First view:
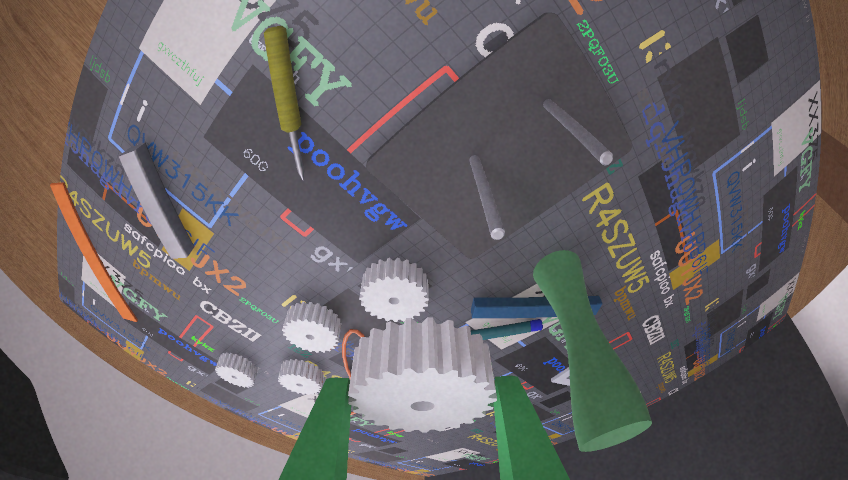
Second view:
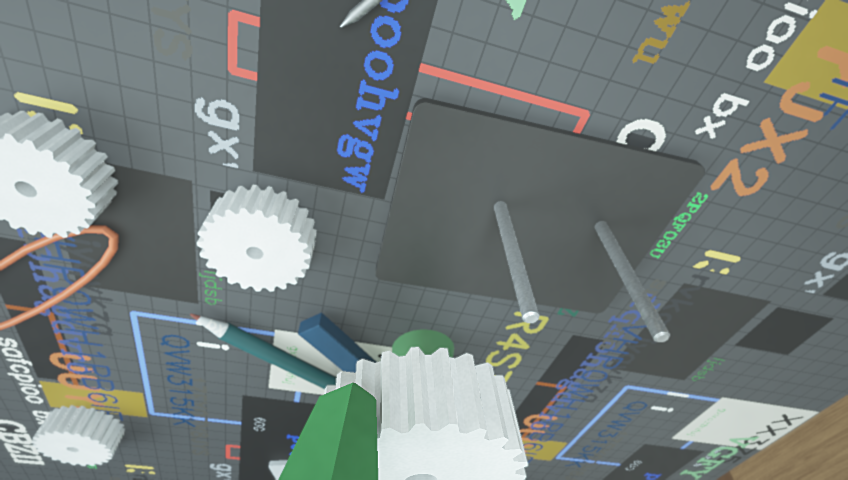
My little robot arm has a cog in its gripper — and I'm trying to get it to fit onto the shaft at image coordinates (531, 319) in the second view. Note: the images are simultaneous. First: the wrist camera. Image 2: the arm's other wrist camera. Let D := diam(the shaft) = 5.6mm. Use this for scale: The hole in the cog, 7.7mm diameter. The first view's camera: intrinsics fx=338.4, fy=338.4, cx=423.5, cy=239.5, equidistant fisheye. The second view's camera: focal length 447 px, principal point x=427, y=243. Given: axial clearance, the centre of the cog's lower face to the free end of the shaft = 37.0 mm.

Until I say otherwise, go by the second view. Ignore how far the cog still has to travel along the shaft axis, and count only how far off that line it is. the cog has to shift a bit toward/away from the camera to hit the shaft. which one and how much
away, 16.1 mm
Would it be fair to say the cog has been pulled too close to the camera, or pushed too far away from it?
pulled
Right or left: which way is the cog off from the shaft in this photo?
It's off to the left.
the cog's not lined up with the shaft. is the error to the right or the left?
to the left
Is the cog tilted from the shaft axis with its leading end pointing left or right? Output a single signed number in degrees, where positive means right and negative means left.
-3
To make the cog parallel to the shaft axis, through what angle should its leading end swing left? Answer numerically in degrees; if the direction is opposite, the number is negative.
-3
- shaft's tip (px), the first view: x=498, y=235
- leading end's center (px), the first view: x=422, y=360
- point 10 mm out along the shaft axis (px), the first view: x=503, y=252
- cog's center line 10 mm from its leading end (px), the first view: x=422, y=384
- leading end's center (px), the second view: x=416, y=408
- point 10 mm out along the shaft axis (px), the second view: x=538, y=343
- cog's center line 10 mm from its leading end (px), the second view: x=418, y=446
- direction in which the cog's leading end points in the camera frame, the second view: [-0.07, -0.61, 0.79]
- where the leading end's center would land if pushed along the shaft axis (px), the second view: x=414, y=301
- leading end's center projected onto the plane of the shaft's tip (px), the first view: x=421, y=285
